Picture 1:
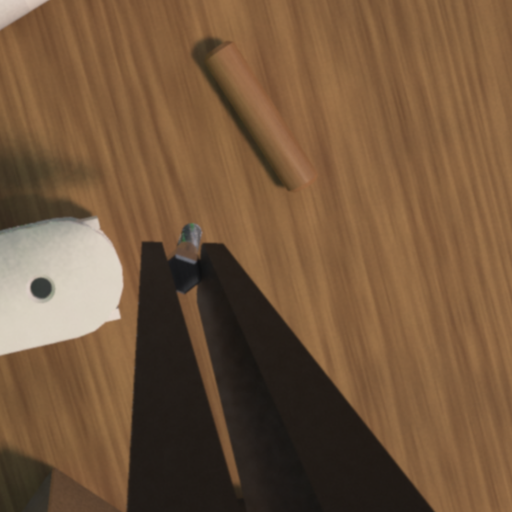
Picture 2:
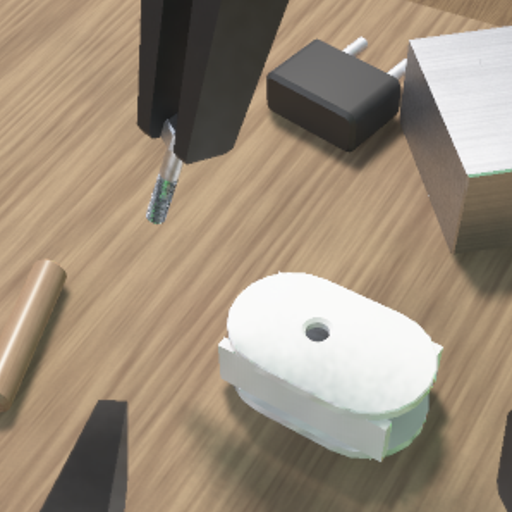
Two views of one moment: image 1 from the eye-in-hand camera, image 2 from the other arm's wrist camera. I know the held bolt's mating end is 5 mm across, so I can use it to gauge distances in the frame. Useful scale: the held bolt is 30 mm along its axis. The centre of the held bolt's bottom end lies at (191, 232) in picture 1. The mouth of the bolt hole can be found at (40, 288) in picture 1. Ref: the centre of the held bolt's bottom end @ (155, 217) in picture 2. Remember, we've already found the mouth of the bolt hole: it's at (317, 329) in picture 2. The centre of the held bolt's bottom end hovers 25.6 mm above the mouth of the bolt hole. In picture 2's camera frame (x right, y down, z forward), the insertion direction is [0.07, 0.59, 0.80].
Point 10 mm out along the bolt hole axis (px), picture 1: (38, 294)
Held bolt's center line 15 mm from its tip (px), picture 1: (186, 251)
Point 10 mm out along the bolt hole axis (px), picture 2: (319, 304)
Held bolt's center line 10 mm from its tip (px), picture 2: (164, 188)
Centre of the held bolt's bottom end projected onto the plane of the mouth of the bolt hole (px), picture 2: (165, 287)
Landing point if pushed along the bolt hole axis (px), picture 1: (177, 225)
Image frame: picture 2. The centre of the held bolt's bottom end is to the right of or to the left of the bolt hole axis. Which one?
Left
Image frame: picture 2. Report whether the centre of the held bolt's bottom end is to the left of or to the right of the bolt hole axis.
Left
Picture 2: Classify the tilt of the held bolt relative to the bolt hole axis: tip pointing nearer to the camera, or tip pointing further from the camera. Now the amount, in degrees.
1° further
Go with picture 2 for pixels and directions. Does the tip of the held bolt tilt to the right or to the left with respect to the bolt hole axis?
Left
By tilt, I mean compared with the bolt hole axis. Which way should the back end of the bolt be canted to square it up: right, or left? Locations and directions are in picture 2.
It should be canted left.
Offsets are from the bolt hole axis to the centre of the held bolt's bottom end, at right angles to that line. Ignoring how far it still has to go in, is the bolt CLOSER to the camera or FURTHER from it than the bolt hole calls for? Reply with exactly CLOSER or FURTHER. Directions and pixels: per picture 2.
FURTHER
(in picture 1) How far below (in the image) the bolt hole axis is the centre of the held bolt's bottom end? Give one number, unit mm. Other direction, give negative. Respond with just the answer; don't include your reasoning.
-18
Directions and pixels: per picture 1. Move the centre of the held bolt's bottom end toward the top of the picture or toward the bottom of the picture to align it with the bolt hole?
Down
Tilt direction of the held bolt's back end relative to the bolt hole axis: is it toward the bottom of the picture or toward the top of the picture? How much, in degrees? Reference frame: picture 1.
13° down
